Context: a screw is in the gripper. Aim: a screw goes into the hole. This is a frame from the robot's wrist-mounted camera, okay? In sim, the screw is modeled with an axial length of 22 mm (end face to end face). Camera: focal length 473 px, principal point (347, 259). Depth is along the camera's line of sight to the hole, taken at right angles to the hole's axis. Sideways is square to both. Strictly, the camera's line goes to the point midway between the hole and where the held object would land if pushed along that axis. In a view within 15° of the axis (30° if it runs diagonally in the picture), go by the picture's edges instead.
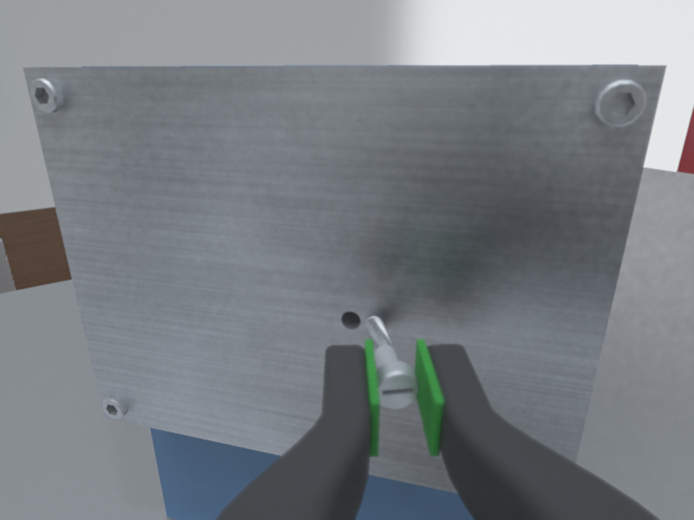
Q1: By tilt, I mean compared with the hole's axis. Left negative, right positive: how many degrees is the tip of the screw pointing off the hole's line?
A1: -21°
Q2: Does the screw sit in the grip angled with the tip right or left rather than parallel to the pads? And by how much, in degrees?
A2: 6° left
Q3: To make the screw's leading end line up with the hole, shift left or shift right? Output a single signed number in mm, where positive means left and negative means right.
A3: 5
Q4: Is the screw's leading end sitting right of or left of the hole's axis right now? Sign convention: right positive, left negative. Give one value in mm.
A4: 5
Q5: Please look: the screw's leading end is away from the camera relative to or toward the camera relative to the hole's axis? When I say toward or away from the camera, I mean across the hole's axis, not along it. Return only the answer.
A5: Toward
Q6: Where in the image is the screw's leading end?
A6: (373, 324)
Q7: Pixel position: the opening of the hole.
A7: (350, 320)
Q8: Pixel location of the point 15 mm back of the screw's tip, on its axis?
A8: (388, 366)
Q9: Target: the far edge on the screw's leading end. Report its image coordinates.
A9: (370, 332)
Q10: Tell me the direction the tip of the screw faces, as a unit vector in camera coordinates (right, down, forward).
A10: [-0.13, -0.37, 0.92]
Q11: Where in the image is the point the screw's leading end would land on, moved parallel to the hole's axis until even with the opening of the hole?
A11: (374, 322)
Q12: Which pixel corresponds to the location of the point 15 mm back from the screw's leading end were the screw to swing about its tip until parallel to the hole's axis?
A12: (355, 364)
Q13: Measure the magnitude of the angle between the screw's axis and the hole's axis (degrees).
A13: 23
